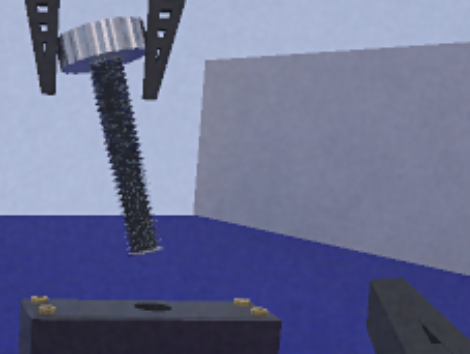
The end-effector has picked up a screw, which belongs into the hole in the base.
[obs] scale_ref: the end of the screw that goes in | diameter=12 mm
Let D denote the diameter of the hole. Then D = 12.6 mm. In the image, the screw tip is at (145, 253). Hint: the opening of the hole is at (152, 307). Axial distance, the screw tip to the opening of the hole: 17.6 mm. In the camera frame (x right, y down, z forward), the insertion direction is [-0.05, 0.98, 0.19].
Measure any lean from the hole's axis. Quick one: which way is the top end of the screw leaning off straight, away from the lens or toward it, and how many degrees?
Away from the lens, 6°
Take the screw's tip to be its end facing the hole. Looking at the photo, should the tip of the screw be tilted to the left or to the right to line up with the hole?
To the left.
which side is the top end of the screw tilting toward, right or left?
left
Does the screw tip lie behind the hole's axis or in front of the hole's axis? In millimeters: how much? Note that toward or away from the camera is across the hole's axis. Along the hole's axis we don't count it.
Can't tell exactly from this view: probably between 3.0 mm in front and 11.0 mm behind. A closer look or another angle would help.
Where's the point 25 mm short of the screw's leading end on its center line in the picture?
(129, 177)
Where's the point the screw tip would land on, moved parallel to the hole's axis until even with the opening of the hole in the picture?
(141, 306)
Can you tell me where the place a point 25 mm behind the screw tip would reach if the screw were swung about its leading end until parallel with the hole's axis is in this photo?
(150, 175)
